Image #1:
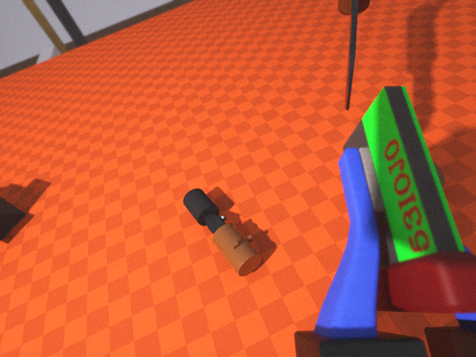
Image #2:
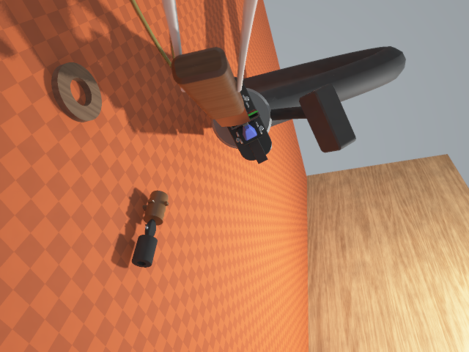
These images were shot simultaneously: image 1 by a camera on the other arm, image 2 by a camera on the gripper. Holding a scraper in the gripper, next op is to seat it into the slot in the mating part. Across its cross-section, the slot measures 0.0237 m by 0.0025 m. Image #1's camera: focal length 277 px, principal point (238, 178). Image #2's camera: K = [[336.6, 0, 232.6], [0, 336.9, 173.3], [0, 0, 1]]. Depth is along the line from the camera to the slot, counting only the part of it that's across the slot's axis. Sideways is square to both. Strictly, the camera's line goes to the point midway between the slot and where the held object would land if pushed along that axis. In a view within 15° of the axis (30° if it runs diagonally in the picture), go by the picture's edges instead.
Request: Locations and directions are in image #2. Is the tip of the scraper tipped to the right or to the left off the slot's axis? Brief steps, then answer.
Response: Tip at (236, 124)
50 mm back along its center line: (228, 111)
If it were straight, that would be at (237, 127)
The difference has a component of 9.0 px to the left
At about 1.53 px/mm, that's 9.0 / 1.53 = 5.9 mm
Its tail end leans asin(5.9 / 50) = 7° that way, so its tip points to the right
Answer: Right
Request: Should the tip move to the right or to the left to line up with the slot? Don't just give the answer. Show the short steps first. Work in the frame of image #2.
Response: Tip at (236, 124), slot at (244, 120)
Gap along the axis ≈ 12.9 mm
Pushed straight in, it lands at (236, 124)
Its miss has a component of 8.0 px to the left
Scale that way ≈ 1.19 px/mm
Offset = 8.0 / 1.19 = 6.7 mm
Answer: Right
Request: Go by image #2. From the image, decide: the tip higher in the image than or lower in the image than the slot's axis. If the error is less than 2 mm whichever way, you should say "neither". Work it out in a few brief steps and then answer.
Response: Tip at (236, 124), slot at (244, 120)
Gap along the axis ≈ 12.9 mm
Pushed straight in, it lands at (236, 124)
Its miss has a component of 4.3 px toward the bottom of the picture
Scale that way ≈ 1.21 px/mm
Offset = 4.3 / 1.21 = 3.6 mm
Answer: Lower
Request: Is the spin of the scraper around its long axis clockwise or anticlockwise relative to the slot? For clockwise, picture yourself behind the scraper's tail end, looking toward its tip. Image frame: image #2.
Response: Clockwise
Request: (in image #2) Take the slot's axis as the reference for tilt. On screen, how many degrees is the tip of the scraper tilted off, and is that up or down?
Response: 12°, down
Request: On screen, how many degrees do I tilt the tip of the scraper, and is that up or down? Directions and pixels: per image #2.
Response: 12°, up
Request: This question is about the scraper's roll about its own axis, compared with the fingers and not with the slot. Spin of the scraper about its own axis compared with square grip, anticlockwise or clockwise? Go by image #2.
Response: Anticlockwise
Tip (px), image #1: (348, 102)
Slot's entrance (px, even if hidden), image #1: (369, 121)
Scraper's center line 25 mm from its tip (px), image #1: (351, 47)
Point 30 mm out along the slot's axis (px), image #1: (347, 42)
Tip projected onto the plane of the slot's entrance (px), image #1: (357, 137)
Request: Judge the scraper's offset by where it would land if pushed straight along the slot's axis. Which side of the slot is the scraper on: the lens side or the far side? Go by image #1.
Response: the far side
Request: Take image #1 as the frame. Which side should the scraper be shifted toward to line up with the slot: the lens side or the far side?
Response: the lens side
